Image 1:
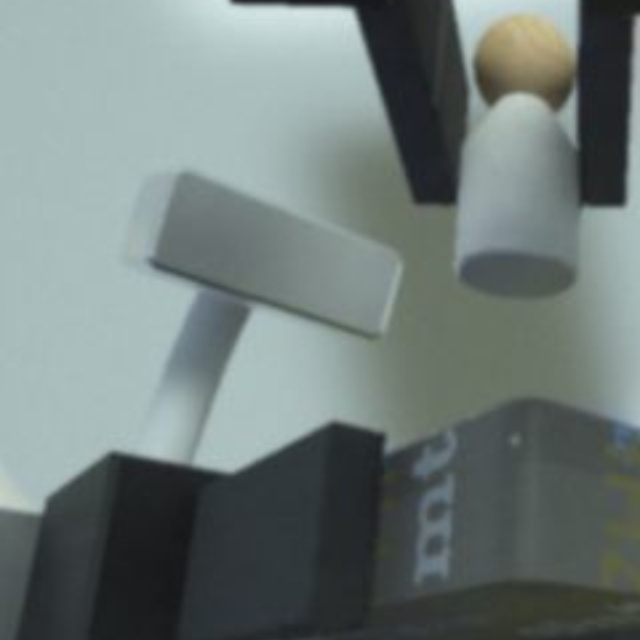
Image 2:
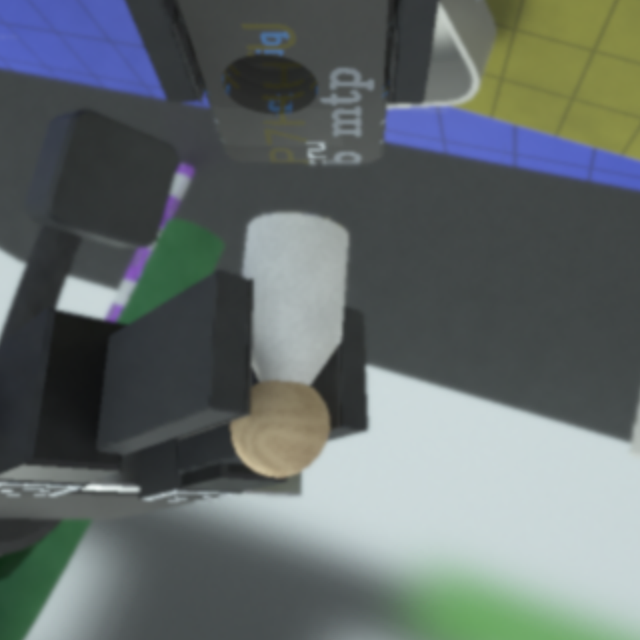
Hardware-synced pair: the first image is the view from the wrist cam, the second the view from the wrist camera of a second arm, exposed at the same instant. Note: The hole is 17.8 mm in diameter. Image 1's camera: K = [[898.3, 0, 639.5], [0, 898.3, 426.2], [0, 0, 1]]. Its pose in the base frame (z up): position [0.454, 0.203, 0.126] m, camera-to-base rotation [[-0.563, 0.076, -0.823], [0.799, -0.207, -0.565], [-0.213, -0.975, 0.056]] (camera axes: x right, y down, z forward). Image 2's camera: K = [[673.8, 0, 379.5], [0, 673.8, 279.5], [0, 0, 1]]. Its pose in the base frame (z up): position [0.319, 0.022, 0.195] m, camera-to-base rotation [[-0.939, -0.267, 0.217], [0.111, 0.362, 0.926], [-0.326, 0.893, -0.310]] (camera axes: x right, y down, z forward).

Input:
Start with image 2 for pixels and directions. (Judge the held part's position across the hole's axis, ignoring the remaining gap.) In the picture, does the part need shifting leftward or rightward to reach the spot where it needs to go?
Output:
It needs shifting leftward.

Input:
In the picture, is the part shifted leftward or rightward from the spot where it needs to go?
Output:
It's shifted rightward.

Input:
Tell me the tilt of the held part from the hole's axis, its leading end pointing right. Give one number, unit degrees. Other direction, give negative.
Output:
2.7

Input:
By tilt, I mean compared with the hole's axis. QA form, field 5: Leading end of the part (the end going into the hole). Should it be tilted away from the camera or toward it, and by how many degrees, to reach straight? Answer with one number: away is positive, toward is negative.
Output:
4.6°
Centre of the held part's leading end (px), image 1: x=517, y=277
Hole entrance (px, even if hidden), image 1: x=468, y=474
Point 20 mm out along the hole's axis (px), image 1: x=476, y=326
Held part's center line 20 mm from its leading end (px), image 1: x=521, y=148
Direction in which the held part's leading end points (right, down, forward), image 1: [0.00, 0.97, -0.24]
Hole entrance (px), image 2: x=270, y=86
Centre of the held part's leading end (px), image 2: x=298, y=230
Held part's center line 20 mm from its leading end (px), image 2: x=288, y=345
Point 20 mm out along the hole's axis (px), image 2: x=264, y=180
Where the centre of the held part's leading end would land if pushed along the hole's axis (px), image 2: x=304, y=86
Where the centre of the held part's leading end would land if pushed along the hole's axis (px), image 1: x=508, y=483

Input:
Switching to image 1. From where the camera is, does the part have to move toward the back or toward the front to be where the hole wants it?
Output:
front
